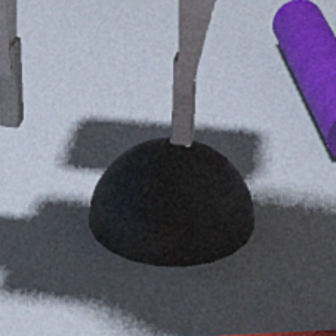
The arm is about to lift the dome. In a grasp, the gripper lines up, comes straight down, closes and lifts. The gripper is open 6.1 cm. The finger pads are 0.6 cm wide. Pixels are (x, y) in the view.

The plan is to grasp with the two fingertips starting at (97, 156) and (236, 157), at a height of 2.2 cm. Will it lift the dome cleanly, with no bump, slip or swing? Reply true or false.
false
